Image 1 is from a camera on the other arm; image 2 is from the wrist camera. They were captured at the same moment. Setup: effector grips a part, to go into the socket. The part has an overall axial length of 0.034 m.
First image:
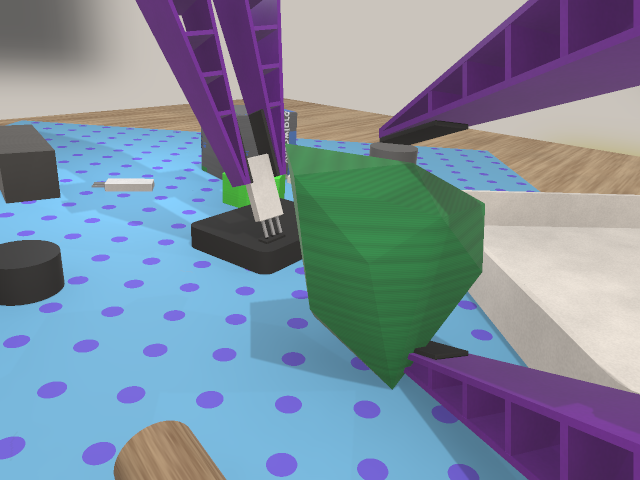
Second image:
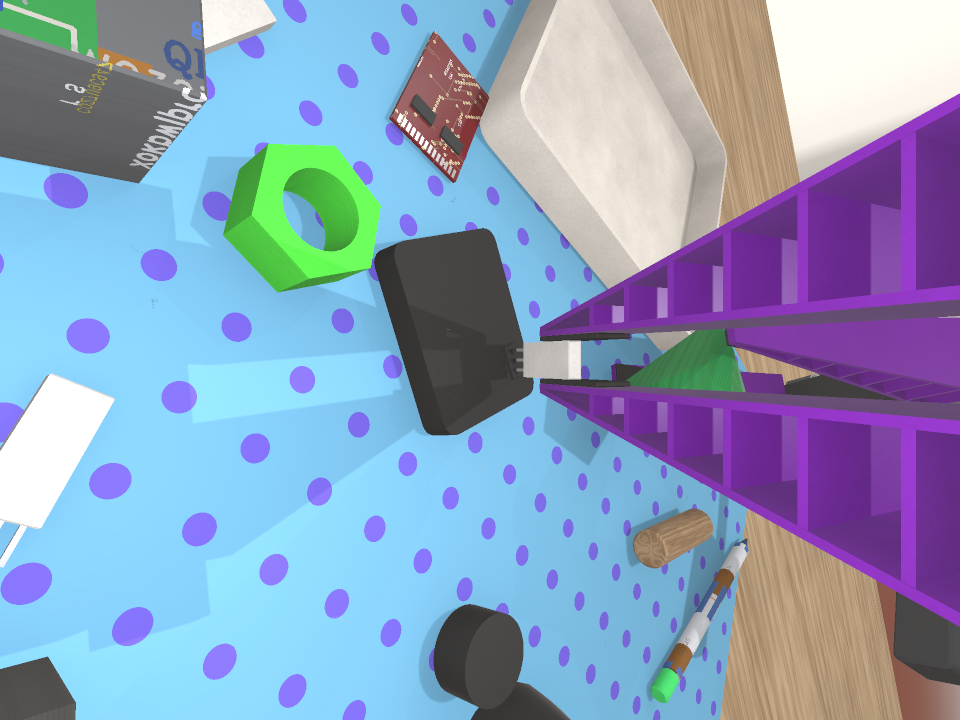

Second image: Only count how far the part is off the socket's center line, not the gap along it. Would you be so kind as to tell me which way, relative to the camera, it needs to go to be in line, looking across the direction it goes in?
Toward the camera

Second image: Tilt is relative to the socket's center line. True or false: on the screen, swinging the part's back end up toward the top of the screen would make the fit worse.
False

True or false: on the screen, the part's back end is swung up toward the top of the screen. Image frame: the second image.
False

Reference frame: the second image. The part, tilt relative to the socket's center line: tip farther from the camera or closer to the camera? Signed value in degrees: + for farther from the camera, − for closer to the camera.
21

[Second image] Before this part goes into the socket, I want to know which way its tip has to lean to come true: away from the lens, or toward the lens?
Toward the lens

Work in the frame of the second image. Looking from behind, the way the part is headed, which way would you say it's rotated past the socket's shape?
Clockwise.

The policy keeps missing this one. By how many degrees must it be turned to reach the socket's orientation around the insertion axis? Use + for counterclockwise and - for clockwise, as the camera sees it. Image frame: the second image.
17°
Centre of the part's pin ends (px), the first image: (273,234)
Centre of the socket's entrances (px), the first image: (272,235)
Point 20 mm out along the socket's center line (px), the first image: (273,190)
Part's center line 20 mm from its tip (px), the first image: (261,188)
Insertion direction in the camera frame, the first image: [-0.06, 0.93, 0.37]
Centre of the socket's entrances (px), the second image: (514,360)
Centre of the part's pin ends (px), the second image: (517,360)
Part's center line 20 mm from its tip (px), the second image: (549,360)
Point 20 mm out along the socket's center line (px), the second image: (561,354)
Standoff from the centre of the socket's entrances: 0.8 mm
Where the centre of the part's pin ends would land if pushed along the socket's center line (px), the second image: (516,360)
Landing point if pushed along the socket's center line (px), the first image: (273,236)

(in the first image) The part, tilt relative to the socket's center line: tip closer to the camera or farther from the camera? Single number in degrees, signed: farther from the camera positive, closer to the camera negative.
-14
